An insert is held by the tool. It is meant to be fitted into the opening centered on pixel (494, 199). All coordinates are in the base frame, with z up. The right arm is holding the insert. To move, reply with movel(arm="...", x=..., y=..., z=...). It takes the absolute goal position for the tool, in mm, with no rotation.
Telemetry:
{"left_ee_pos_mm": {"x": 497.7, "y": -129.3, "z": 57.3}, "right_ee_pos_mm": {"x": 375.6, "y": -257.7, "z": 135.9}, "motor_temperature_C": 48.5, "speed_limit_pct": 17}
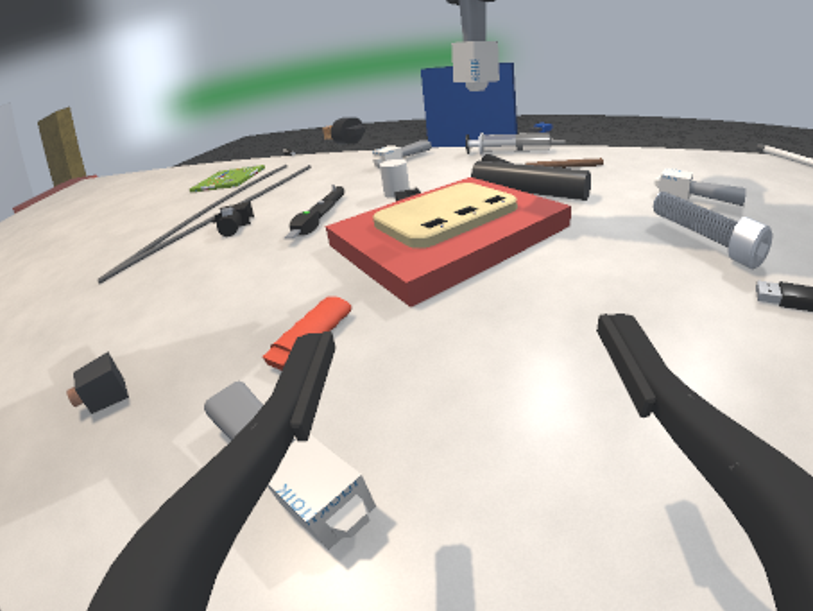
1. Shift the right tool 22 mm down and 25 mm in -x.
movel(arm="right", x=350.6, y=-257.7, z=113.9)
